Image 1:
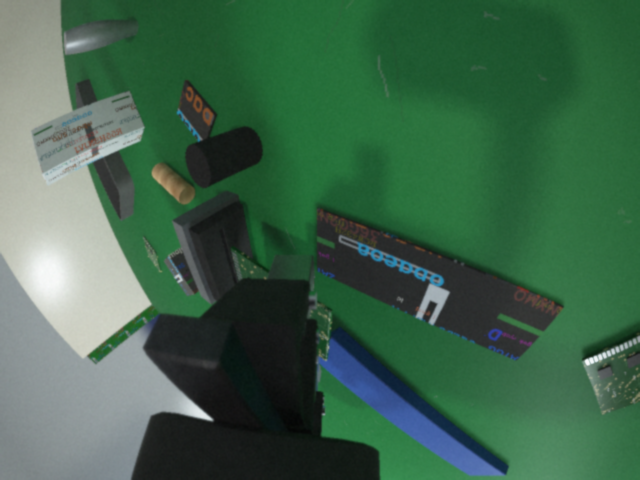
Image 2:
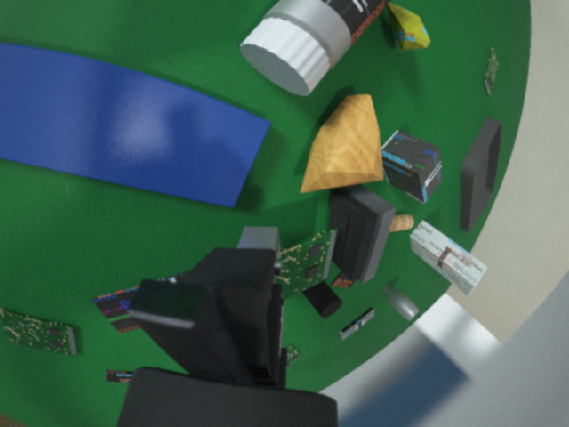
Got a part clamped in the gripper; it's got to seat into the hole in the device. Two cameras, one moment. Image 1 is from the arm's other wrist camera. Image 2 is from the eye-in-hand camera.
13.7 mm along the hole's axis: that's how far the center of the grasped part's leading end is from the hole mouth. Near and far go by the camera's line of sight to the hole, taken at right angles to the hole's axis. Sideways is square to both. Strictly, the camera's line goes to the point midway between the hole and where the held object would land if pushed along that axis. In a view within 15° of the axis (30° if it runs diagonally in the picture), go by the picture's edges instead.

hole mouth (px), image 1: (229, 258)
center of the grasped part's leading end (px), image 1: (238, 275)
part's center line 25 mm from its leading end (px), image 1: (274, 302)
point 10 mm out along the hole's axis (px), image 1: (241, 266)
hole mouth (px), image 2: (344, 240)
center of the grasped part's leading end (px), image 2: (331, 254)
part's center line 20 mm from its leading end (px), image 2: (300, 269)
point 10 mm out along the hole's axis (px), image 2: (330, 246)
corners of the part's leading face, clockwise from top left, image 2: (335, 226), (337, 228), (327, 278), (325, 276)
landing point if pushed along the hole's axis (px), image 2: (350, 246)
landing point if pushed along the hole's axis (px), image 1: (221, 264)
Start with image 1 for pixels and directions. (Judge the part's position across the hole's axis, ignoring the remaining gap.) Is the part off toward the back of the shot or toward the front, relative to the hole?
Toward the front
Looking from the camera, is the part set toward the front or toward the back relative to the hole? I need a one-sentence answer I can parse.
It is set toward the front.
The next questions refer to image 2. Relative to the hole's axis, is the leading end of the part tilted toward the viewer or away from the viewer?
away
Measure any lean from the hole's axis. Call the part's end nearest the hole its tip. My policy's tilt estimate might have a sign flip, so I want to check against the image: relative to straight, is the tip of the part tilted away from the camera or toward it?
The tip is tilted away from the camera.
